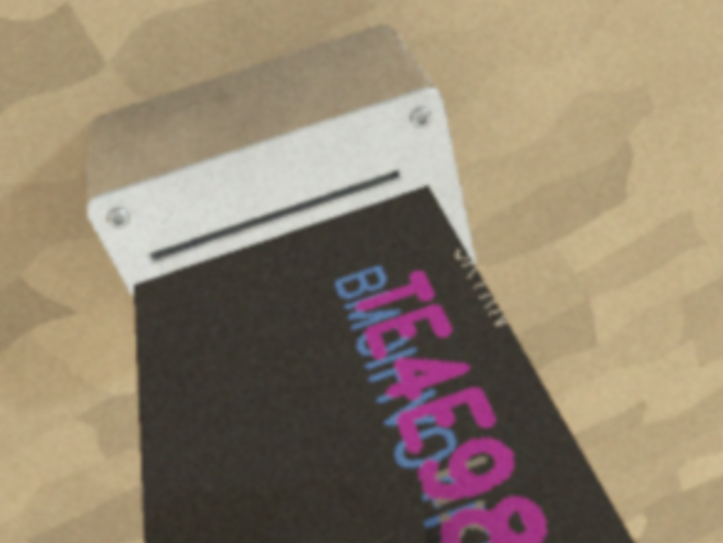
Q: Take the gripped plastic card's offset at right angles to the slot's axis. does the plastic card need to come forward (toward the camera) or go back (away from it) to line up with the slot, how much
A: back, 14.2 mm
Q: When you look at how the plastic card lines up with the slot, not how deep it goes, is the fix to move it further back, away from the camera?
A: Yes
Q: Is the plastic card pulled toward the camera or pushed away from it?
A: pulled
